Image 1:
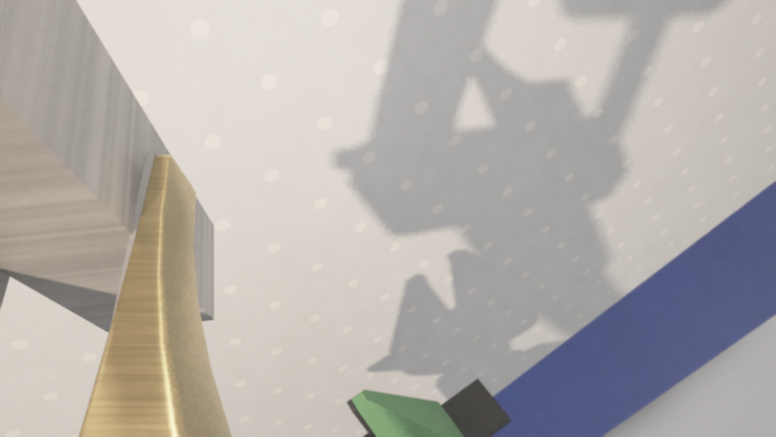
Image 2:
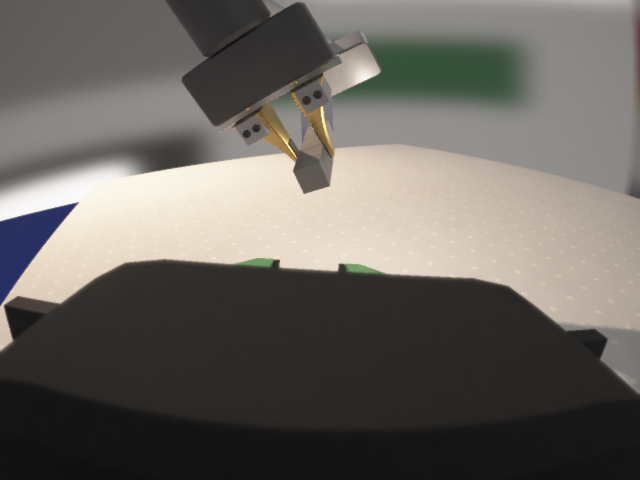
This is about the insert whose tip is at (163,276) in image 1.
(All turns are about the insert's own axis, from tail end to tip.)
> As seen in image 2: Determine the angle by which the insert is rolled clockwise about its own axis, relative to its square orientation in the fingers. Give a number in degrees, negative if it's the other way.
8

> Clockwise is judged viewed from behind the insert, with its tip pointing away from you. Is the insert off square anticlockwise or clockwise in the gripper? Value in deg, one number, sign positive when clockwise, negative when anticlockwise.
-8
